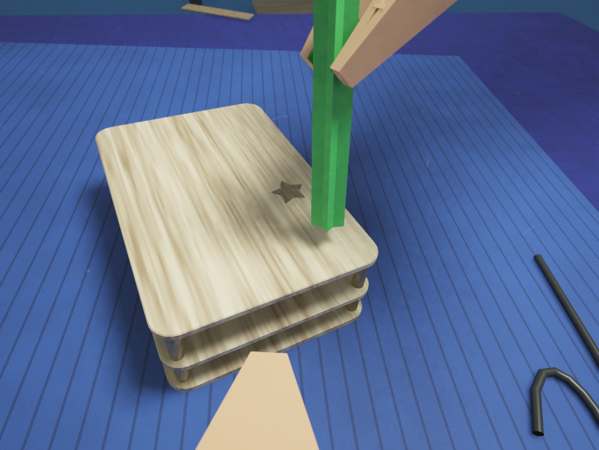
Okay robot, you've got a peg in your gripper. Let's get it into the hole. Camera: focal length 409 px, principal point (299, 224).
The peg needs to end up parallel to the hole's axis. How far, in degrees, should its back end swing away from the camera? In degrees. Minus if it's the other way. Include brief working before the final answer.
If it were straight, the peg would be seen about 47° from end-on
It's seen about 54° from end-on
Its back end leans 54 - 47 = 7° farther from the camera, so its tip points closer to the camera
Answer: -7
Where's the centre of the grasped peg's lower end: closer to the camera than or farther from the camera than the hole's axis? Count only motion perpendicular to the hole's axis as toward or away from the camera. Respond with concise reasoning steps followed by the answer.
Tip at (327, 223), hole at (289, 191)
Gap along the axis ≈ 7.5 mm
Pushed straight in, it lands at (325, 237)
Its miss has a component of 42.3 px closer to the camera
Scale that way ≈ 1.72 px/mm
Offset = 42.3 / 1.72 = 24.6 mm
Answer: closer
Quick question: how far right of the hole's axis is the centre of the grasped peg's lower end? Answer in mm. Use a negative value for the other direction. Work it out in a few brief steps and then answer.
Tip at (327, 223), hole at (289, 191)
Gap along the axis ≈ 7.5 mm
Pushed straight in, it lands at (325, 237)
Its miss has a component of 40.5 px right
Scale that way ≈ 2.54 px/mm
Offset = 40.5 / 2.54 = 15.9 mm
Answer: 15.9
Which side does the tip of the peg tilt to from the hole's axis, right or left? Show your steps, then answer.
Tip at (327, 223)
50 mm back along its center line: (333, 81)
If it were straight, that would be at (348, 91)
The difference has a component of 14.6 px left
At about 3.58 px/mm, that's 14.6 / 3.58 = 4.1 mm
Its back end leans asin(4.1 / 50) = 5° that way, so its tip points right
Answer: right
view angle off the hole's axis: 50°
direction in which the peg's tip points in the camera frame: [0.01, 0.80, 0.59]
